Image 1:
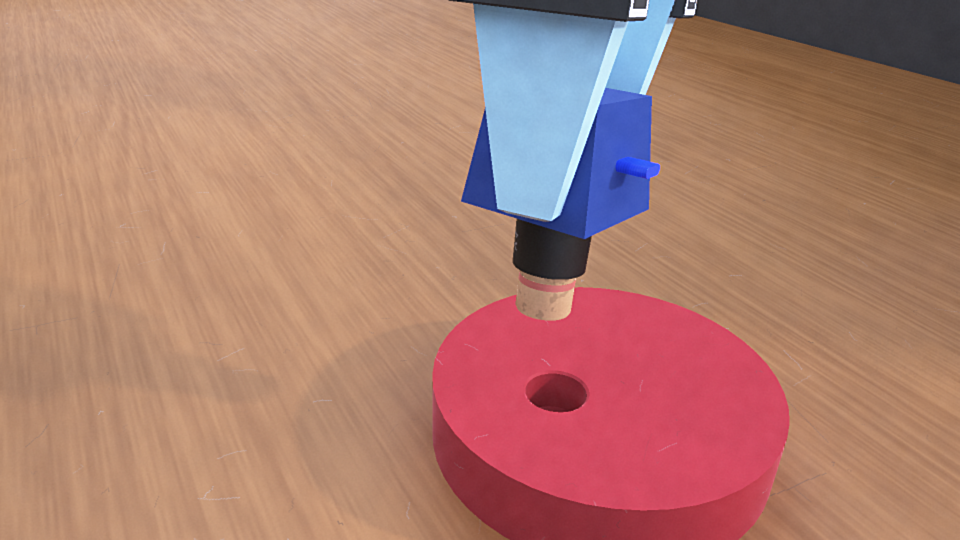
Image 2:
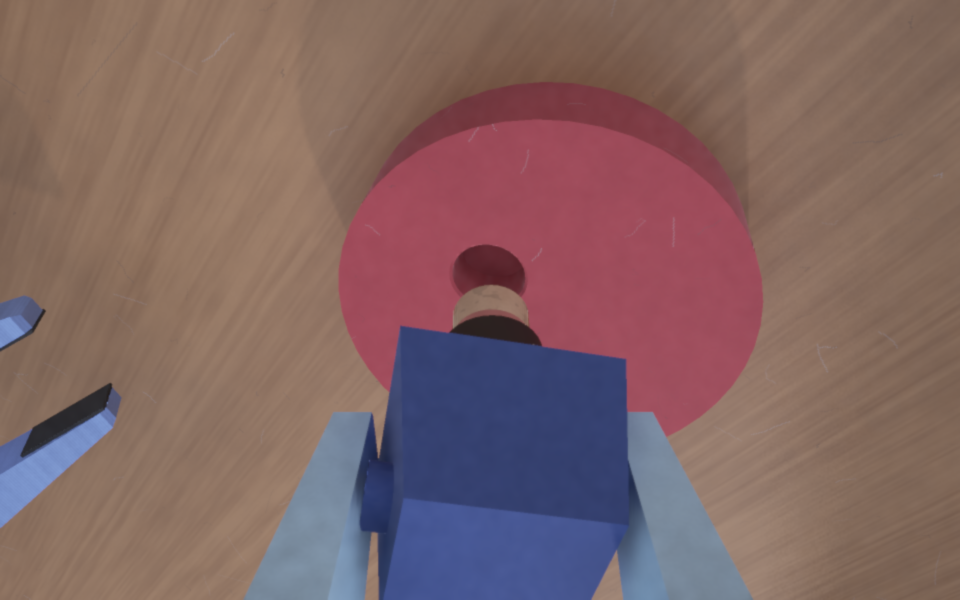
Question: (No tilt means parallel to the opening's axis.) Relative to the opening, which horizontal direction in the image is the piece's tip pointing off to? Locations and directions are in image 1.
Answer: Left
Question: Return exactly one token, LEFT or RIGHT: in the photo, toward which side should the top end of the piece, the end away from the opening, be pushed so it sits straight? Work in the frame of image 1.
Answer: LEFT
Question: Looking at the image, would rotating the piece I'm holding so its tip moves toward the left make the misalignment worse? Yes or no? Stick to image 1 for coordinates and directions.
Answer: Yes
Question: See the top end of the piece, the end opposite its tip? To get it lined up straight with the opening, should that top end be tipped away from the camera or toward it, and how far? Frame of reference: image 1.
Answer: Toward the camera, 8 degrees.
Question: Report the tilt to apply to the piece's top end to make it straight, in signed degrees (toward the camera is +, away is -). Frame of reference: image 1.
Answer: +8°
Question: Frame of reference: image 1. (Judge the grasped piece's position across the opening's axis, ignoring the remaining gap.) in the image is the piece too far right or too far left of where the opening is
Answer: too far left
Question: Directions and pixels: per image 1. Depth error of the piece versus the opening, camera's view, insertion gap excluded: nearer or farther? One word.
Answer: farther
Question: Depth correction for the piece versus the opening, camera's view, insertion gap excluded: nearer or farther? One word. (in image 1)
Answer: nearer
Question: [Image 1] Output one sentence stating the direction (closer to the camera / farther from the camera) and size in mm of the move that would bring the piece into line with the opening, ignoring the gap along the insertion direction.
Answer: Move it 6.2 mm closer to the camera.
